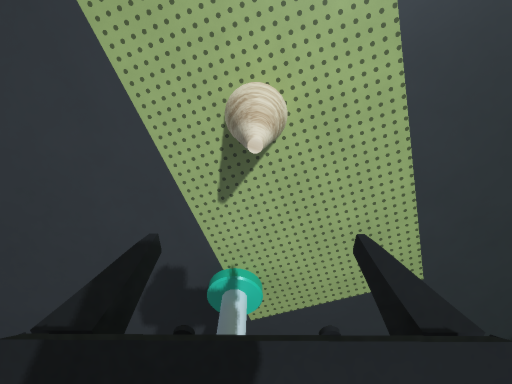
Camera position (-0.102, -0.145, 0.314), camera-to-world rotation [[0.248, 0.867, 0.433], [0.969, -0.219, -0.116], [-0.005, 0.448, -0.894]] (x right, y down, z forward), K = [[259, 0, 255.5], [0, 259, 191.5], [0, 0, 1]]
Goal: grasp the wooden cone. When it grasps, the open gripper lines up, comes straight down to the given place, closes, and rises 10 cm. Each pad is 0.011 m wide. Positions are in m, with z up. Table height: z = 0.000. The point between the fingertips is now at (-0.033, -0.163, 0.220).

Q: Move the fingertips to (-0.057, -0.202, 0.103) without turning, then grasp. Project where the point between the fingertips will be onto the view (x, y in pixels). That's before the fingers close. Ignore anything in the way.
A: (204, 140)

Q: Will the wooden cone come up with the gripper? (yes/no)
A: no

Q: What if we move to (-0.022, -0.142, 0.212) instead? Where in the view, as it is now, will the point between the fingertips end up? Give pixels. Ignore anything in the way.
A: (303, 241)

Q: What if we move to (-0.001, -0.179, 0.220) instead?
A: (242, 297)

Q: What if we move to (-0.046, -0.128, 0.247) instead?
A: (353, 239)
